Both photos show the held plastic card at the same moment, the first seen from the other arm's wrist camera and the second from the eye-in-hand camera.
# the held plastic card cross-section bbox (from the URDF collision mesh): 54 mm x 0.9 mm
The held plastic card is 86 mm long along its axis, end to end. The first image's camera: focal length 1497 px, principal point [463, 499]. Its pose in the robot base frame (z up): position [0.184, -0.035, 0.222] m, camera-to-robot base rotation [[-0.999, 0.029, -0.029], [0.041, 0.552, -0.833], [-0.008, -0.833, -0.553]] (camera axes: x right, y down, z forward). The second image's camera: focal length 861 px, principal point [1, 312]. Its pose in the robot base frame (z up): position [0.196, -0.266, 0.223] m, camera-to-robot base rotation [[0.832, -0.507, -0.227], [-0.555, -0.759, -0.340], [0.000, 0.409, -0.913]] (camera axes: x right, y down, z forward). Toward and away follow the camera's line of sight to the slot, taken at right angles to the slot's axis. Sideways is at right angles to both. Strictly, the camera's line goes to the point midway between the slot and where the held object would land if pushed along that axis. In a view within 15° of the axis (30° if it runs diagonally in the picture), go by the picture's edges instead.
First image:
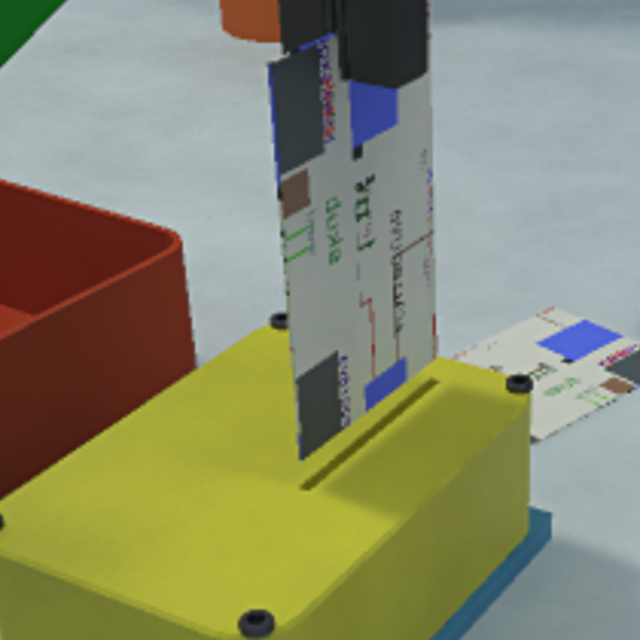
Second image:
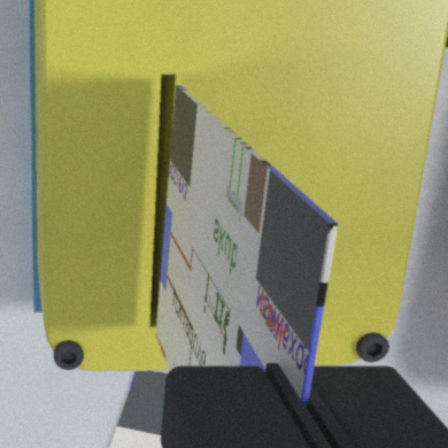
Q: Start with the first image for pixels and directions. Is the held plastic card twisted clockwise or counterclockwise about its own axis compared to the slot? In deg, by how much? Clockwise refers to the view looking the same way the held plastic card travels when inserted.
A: 2° clockwise
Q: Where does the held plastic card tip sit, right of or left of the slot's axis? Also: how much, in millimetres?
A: 0.1 mm left
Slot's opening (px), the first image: [373, 430]
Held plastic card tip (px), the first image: [371, 407]
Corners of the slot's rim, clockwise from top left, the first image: [298, 487], [430, 377], [440, 380], [308, 490]
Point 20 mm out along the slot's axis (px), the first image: [369, 353]
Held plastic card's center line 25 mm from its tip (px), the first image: [367, 307]
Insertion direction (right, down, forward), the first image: [0.01, 0.83, 0.55]
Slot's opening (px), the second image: [161, 208]
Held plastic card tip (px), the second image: [167, 217]
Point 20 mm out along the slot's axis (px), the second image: [179, 239]
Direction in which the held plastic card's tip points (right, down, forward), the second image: [0.00, -0.41, 0.91]
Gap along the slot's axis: 6.2 mm
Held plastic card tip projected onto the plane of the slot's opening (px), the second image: [162, 208]
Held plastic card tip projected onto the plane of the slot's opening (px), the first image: [373, 430]
